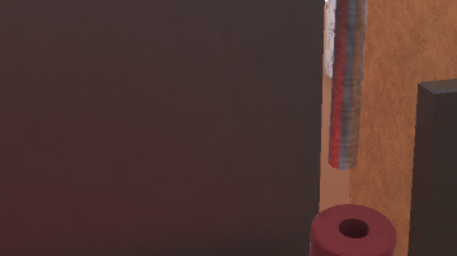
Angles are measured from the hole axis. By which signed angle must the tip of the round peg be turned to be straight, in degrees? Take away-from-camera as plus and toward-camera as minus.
+2°

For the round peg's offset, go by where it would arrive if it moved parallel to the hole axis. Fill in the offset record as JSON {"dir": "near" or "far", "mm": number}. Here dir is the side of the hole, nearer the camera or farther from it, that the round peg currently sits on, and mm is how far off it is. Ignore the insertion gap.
{"dir": "far", "mm": 2}

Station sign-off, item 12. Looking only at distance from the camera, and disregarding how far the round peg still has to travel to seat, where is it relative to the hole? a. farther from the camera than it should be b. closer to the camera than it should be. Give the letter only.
a

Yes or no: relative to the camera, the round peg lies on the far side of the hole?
Yes

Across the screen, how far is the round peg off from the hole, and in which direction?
3 mm to the left
